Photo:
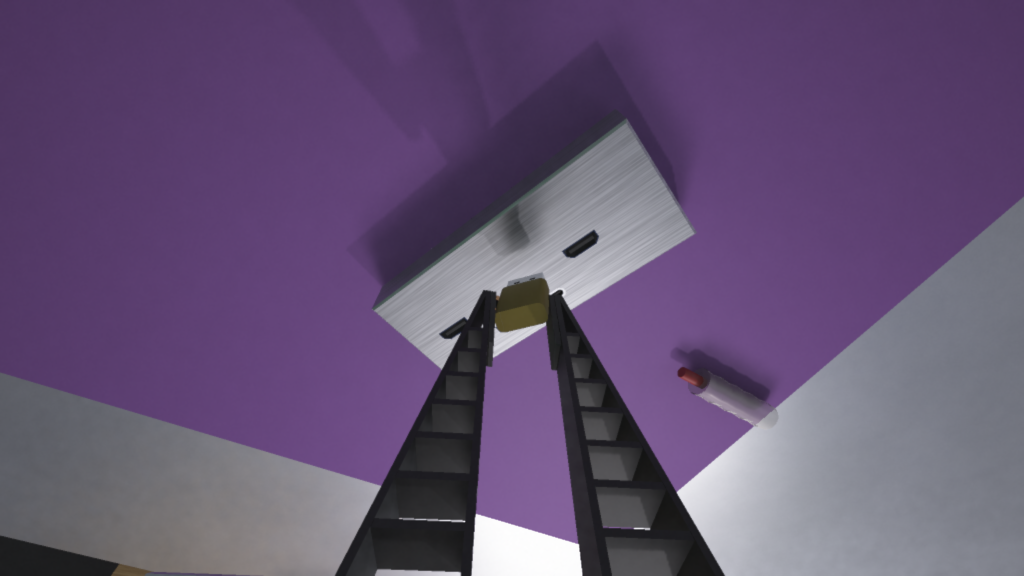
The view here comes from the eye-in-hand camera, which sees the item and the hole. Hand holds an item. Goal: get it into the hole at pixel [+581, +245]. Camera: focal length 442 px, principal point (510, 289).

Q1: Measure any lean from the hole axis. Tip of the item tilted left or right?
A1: Right
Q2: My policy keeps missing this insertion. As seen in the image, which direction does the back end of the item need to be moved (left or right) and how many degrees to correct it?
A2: Right, 4.6 degrees
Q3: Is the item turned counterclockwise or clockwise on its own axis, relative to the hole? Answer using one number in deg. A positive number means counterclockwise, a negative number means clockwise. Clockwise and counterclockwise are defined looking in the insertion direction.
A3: -19.5
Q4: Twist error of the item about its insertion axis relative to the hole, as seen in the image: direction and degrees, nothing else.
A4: clockwise 19.5°
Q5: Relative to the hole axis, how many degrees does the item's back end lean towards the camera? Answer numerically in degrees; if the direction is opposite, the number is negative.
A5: 8.1
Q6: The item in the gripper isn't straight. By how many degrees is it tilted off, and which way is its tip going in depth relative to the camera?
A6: 8.1°, tip away from the camera
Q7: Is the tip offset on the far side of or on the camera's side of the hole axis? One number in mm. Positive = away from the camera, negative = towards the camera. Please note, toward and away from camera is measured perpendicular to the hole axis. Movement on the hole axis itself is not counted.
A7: 6.3
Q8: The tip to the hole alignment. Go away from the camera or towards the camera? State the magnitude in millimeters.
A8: towards, 6.3 mm
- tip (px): (527, 281)
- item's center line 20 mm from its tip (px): (523, 304)
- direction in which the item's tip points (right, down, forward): [0.11, -0.41, 0.90]
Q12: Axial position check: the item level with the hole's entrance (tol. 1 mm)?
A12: no
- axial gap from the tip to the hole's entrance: 9.1 mm
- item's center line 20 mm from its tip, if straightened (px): (529, 310)
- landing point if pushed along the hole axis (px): (526, 270)
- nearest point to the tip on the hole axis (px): (585, 256)
